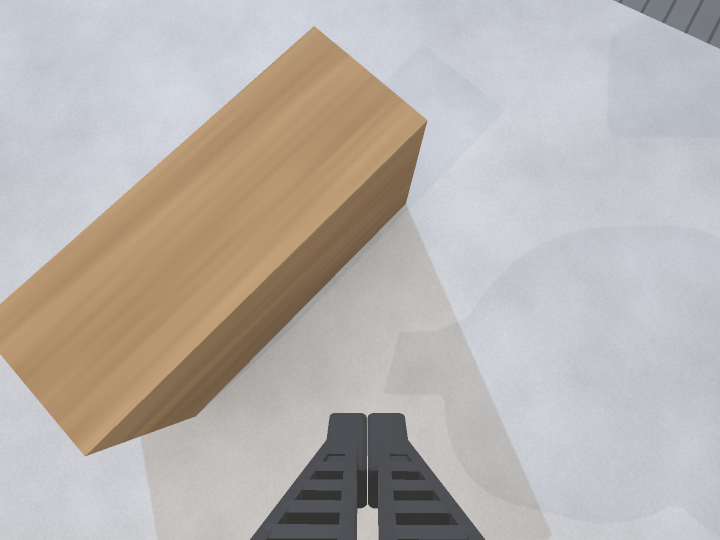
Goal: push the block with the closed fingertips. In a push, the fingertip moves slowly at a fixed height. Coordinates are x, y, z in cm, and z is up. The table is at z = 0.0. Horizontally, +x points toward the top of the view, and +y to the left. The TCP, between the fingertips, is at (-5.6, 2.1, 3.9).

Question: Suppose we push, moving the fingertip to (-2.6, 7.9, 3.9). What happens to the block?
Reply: It slides, and turns clockwise by about 30° (seen from above).

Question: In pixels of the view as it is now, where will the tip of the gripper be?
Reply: (148, 310)

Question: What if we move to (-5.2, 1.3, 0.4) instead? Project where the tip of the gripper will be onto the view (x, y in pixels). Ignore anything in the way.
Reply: (388, 401)

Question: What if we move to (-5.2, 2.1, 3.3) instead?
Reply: (367, 413)
